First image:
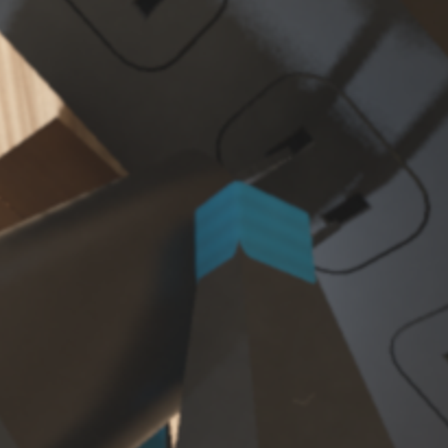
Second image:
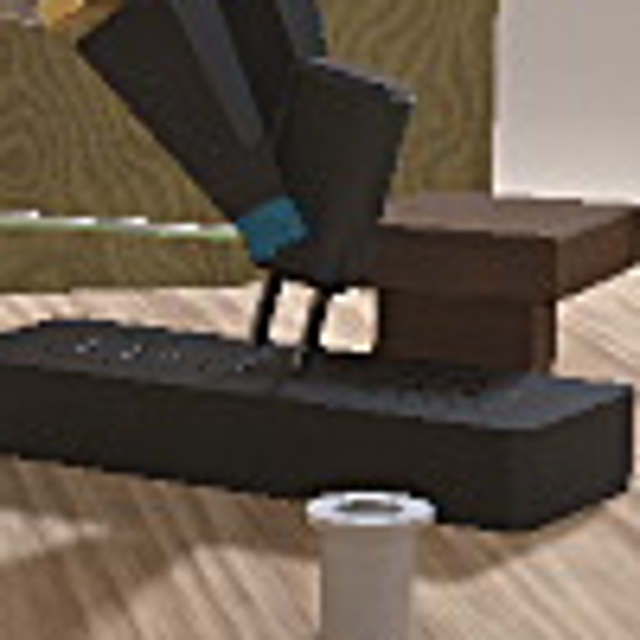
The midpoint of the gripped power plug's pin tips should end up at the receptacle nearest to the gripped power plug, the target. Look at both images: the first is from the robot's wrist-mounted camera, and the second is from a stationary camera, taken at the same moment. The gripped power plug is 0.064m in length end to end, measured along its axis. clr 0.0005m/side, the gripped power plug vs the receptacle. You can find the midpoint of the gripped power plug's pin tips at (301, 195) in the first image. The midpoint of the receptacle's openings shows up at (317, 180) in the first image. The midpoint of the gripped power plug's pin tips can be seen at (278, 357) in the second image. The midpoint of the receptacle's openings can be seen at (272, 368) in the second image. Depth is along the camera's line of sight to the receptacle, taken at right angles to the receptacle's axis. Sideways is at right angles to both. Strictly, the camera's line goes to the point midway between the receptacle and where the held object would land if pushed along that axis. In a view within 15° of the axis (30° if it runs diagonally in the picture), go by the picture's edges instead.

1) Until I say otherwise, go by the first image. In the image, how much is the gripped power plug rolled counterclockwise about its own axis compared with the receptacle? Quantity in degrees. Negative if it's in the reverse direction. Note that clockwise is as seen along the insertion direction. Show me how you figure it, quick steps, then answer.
Across its leading end, its midline runs from (275, 155) to (328, 236)
Matched to the receptacle, that would run from (275, 155) to (328, 236)
So it's rolled about 0°
Final answer: 0
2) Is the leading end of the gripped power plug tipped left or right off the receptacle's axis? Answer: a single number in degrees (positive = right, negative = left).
15
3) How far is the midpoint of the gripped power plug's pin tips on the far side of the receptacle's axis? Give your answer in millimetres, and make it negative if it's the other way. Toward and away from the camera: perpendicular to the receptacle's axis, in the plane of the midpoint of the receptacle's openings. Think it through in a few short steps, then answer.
The first image: leading end at (301, 195), receptacle at (317, 180)
The second image: leading end at (278, 357), receptacle at (272, 368)
Let g be the gap along the axis, d the offset away from the first image's camera, and s the offset to the right in the first image
s ≈ -0.7 mm
In the first image it looks 3.1 mm out along the axis: 0.55 g + 0.84 d = 3.1
In the second image it looks 2.4 mm out along the axis: 0.98 g + 0.19 d + 0.05 s = 2.4
Solving: g = 2.0 mm, d = 2.4 mm
Final answer: 2.4
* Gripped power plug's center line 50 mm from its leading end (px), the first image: (42, 356)
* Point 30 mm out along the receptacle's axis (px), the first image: (239, 297)
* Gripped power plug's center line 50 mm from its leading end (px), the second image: (339, 135)
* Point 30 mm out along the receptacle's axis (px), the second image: (273, 231)
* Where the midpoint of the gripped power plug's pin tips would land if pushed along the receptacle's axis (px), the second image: (278, 366)
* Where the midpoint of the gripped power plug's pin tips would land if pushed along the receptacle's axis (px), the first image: (306, 189)
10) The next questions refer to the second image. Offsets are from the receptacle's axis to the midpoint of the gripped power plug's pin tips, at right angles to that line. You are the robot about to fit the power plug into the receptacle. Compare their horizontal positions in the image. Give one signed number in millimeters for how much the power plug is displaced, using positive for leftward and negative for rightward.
-1.2 mm
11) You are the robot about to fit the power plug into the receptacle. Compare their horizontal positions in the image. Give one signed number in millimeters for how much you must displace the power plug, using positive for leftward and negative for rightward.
+1.2 mm
